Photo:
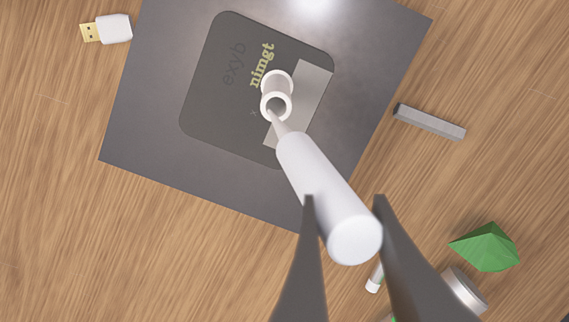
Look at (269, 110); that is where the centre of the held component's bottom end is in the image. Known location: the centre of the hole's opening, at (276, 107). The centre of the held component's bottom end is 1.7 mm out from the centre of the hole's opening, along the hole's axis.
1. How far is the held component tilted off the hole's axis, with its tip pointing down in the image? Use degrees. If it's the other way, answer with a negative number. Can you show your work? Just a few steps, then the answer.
Tip at (269, 110)
50 mm back along its center line: (293, 148)
If it were straight, that would be at (265, 144)
The difference has a component of 5.1 px down in the image
At about 2.45 px/mm, that's 5.1 / 2.45 = 2.1 mm
Its tail end leans asin(2.1 / 50) = 2° that way, so its tip points up in the image
=> -2
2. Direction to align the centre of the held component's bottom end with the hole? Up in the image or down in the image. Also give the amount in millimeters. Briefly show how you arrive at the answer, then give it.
Tip at (269, 110), hole at (276, 107)
Gap along the axis ≈ 1.7 mm
Pushed straight in, it lands at (269, 109)
Its miss has a component of 2.6 px down in the image
Scale that way ≈ 1.96 px/mm
Offset = 2.6 / 1.96 = 1.3 mm
=> Up, 1.3 mm
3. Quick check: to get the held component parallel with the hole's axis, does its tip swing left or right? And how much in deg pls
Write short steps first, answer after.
Tip at (269, 110)
50 mm back along its center line: (293, 148)
If it were straight, that would be at (265, 144)
The difference has a component of 28.2 px right
At about 2.59 px/mm, that's 28.2 / 2.59 = 10.9 mm
Its tail end leans asin(10.9 / 50) = 13° that way, so its tip points left
=> Right, 13°
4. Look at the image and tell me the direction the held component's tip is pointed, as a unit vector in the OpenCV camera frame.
[-0.22, -0.40, 0.89]
